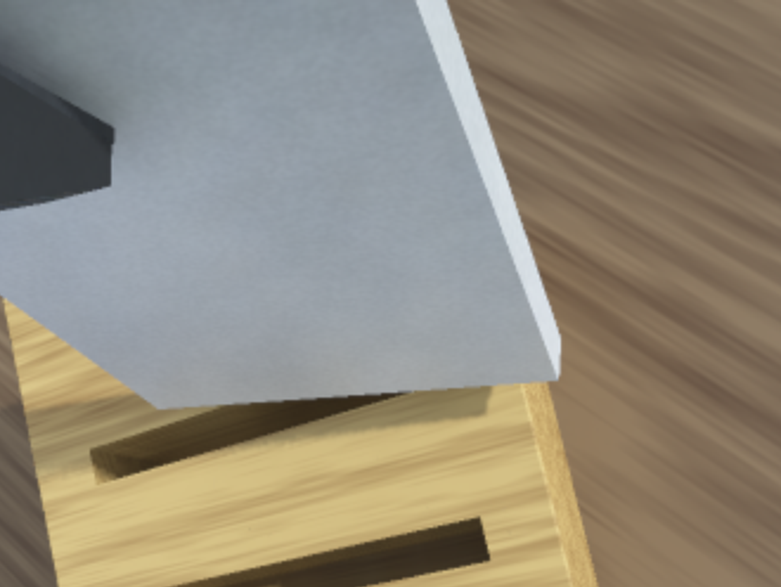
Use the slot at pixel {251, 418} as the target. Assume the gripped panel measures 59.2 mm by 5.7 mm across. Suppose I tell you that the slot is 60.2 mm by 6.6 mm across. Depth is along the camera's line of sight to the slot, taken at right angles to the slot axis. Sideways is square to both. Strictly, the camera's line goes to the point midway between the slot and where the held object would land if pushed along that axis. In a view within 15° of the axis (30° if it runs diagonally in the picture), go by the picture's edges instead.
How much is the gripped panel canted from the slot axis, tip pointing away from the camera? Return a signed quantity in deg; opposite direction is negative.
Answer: -8
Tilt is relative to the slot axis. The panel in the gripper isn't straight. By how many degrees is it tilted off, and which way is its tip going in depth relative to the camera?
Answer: 8°, tip toward the camera
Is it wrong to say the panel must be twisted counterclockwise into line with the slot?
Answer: No
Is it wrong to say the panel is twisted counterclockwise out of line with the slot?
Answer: Yes
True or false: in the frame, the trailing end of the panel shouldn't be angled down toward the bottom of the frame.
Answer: False
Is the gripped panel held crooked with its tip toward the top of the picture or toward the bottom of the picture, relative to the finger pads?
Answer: Down
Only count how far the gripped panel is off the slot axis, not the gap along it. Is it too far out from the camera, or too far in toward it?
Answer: Too far in toward the camera, 12.4 mm.
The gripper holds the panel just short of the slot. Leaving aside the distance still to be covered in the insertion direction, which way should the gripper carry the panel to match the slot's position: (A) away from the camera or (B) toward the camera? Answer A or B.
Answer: A
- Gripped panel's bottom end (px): (338, 378)
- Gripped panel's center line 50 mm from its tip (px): (196, 216)
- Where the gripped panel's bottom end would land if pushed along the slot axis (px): (350, 385)
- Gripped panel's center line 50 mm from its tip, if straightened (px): (212, 308)
